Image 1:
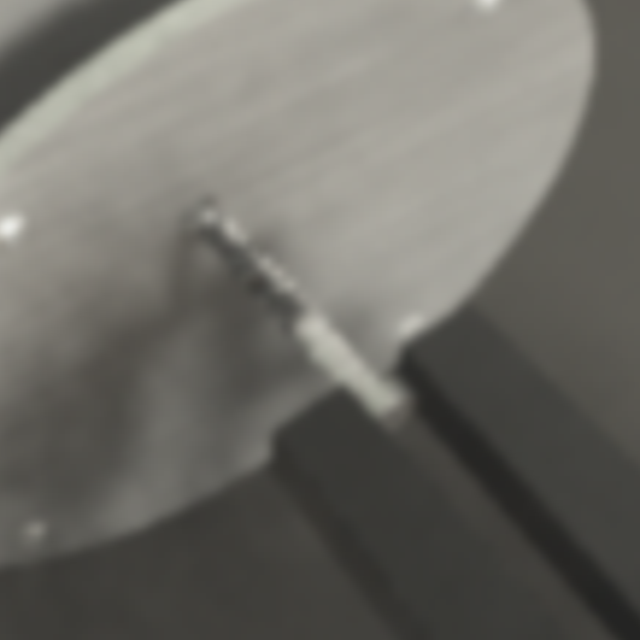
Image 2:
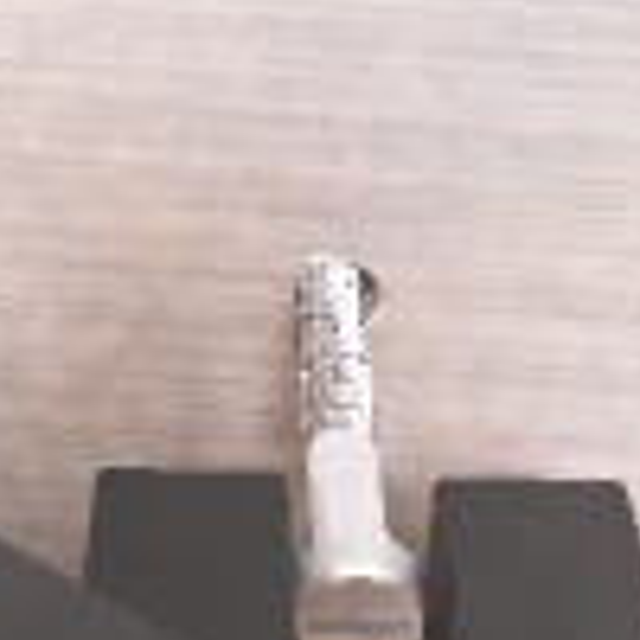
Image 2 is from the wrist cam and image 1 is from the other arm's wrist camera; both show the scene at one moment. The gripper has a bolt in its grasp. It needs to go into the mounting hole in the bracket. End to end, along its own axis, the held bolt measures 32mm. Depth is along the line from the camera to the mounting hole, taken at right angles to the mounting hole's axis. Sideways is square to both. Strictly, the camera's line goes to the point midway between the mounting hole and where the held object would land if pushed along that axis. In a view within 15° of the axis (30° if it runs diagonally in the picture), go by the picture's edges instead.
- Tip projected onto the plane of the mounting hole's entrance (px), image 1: (192, 198)
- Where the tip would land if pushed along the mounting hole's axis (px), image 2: (329, 248)
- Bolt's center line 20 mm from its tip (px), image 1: (322, 344)

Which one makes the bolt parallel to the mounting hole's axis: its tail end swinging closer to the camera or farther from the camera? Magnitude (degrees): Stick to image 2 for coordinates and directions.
0.2 degrees closer
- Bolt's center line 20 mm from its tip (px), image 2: (345, 487)
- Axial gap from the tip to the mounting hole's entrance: 3.8 mm
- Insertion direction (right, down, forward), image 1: [-0.50, -0.77, 0.38]
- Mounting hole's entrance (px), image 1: (198, 213)
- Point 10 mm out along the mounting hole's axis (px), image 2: (335, 393)
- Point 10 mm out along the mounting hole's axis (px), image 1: (246, 275)

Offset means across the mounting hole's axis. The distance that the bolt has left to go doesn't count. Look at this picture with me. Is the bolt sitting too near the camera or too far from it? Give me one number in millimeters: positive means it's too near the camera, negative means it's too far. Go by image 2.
+3.7 mm

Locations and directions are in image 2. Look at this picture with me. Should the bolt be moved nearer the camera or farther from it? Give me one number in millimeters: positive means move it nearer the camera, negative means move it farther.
-3.7 mm
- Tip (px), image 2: (327, 282)
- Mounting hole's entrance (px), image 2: (341, 299)

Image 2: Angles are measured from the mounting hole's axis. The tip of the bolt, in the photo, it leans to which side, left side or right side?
left

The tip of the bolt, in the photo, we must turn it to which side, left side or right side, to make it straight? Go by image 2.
right
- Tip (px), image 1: (210, 222)
